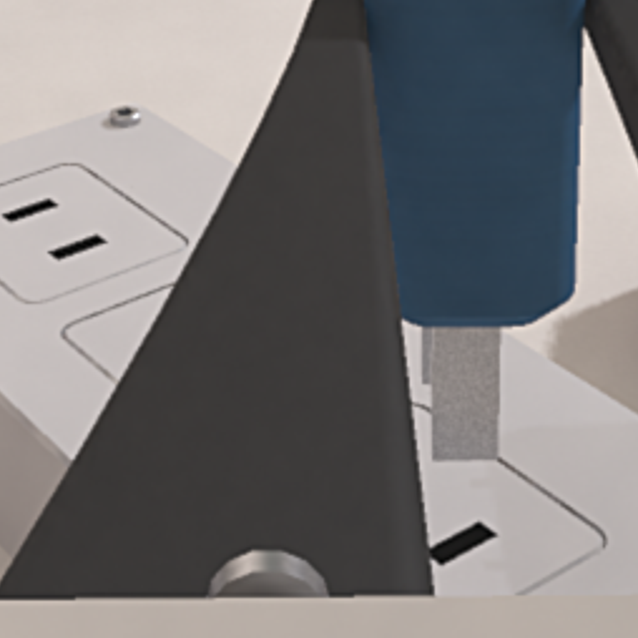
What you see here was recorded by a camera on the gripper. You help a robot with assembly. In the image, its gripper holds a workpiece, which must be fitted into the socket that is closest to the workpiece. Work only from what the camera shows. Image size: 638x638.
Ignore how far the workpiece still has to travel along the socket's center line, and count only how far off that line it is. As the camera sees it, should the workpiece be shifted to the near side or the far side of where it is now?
the far side
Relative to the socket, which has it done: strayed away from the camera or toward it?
toward
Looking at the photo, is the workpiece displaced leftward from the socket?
No
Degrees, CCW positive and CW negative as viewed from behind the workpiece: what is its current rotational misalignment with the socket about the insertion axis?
-37°
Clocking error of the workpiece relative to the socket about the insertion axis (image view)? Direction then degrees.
CW 37 deg
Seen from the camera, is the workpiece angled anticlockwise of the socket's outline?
No
